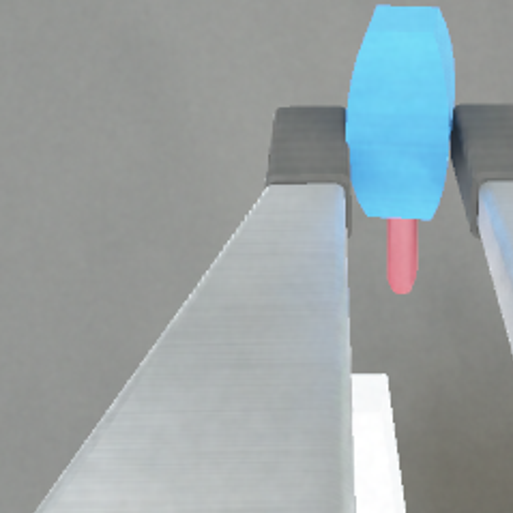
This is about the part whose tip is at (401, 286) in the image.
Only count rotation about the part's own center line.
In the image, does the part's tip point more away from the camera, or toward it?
away
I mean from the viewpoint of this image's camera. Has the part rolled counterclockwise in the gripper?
no
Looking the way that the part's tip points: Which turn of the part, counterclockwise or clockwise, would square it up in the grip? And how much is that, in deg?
9 deg counterclockwise
